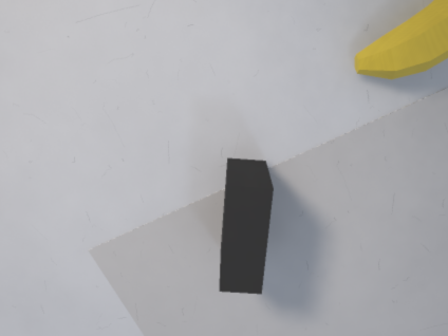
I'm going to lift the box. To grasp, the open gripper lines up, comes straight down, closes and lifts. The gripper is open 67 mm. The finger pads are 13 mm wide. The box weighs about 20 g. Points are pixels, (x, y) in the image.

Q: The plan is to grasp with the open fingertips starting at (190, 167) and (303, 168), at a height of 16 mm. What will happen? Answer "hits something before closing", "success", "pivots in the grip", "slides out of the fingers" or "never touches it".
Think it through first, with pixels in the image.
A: Way in: clear.
The fingers overlap it by 36 mm from their tips.
Width at the pads: 24 mm
Once gripped, the pads press on it head-on.
Weight: about 20 g
Center of mass: (243, 222), 30 mm horizontally from the middle of where it's gripped
The pads can hold that.
Answer: success
